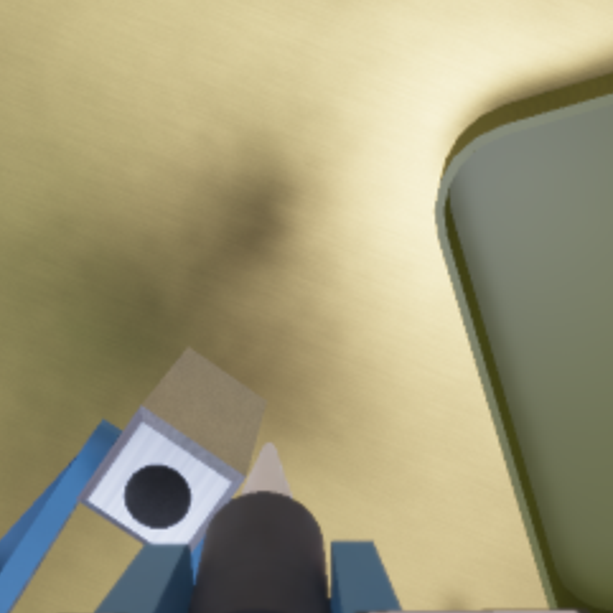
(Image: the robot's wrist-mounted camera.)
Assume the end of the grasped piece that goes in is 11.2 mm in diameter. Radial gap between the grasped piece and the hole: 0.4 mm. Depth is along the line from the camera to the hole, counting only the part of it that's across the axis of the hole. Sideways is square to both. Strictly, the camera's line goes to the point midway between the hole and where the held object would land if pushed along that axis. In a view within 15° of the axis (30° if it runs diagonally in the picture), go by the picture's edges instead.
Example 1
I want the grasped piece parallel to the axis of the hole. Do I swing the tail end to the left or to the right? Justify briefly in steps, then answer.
Tip at (269, 448)
50 mm back along its center line: (264, 544)
If it were straight, that would be at (249, 543)
The difference has a component of 14.1 px to the right
At about 7.7 px/mm, that's 14.1 / 7.7 = 1.8 mm
Its tail end leans asin(1.8 / 50) = 2° that way, so its tip points to the left
So: left

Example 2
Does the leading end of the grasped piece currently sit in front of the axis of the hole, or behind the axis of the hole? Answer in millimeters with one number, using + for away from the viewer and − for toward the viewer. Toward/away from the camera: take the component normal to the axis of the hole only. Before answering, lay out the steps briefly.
Tip at (269, 448), hole at (157, 497)
Gap along the axis ≈ 0.7 mm
Pushed straight in, it lands at (269, 447)
Its miss has a component of 85.4 px toward the viewer
Scale that way ≈ 5.47 px/mm
Offset = 85.4 / 5.47 = 15.6 mm
So: -15.6

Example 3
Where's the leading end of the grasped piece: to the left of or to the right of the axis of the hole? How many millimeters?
15.2 mm right
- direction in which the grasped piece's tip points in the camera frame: [-0.02, -0.21, 0.98]
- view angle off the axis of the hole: 19 degrees
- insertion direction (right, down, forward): [0.02, -0.21, 0.98]
